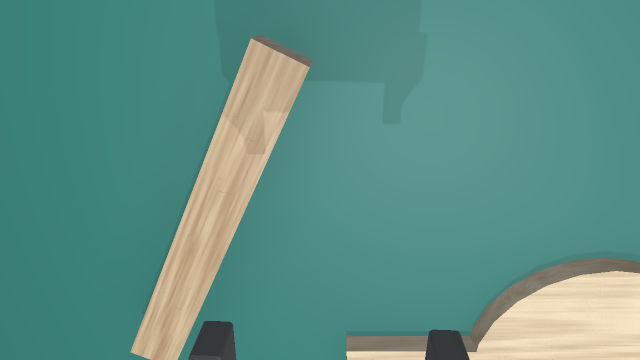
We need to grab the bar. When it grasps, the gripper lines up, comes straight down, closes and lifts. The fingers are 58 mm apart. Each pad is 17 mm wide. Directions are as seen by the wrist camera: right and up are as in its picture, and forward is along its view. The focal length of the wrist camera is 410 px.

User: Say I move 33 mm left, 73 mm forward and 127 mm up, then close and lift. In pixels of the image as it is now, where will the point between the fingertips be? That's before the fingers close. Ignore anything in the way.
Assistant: [257, 25]

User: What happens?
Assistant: It slips out as the fingers close.

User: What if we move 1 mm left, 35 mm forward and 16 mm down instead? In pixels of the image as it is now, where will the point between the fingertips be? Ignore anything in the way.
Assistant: [324, 354]

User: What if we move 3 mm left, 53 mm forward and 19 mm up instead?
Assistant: [320, 255]
